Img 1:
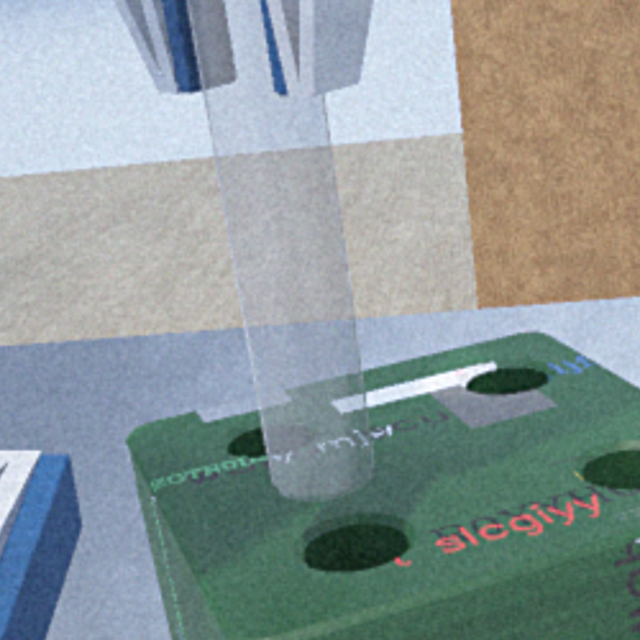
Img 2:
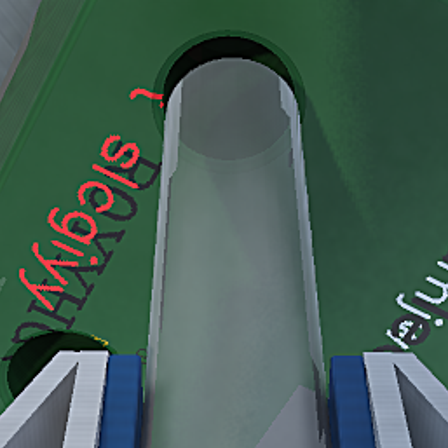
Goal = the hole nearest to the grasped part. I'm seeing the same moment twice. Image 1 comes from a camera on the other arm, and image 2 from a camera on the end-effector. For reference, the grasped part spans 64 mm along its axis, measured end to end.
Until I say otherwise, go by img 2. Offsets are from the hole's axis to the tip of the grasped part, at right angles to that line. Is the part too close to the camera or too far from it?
Too close
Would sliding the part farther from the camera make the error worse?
No
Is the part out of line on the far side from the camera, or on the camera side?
On the camera side, 3.1 mm.
